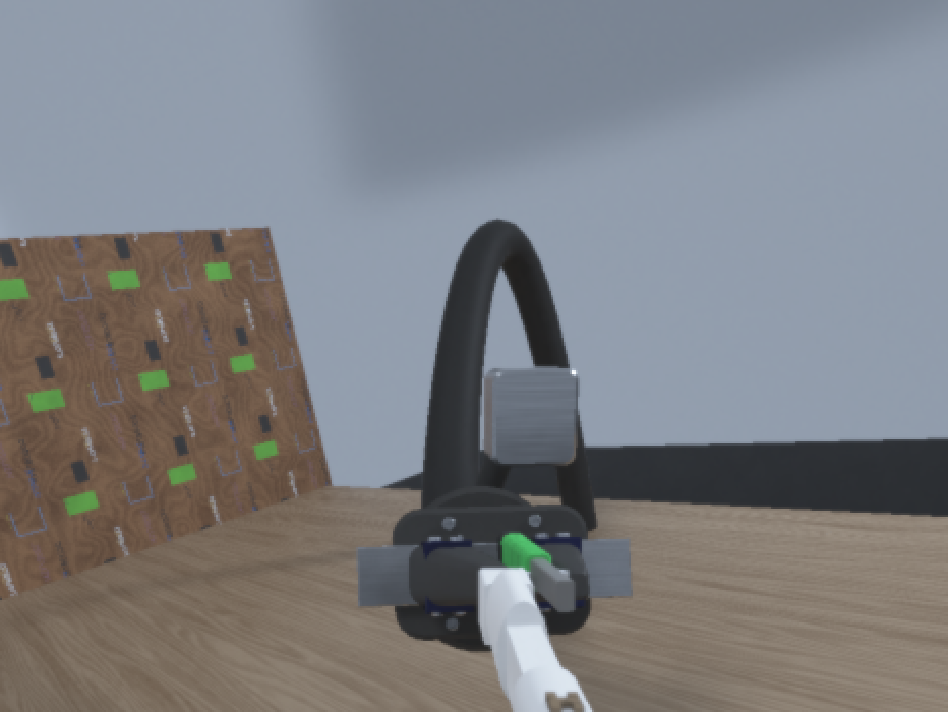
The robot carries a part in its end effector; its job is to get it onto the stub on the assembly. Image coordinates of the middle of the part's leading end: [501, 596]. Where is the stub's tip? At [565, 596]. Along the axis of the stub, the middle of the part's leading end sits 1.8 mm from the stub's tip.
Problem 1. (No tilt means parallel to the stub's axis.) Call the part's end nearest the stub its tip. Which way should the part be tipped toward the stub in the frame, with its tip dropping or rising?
dropping
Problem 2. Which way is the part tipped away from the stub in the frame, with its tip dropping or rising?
rising
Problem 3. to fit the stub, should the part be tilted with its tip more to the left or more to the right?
left
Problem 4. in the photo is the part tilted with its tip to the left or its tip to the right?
right
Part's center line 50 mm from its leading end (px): [540, 702]
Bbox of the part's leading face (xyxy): [479, 567, 524, 624]
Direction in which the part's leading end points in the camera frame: [0.01, -0.17, 0.99]
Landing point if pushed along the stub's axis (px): [500, 594]
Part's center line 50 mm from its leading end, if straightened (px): [564, 681]
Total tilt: 6 degrees
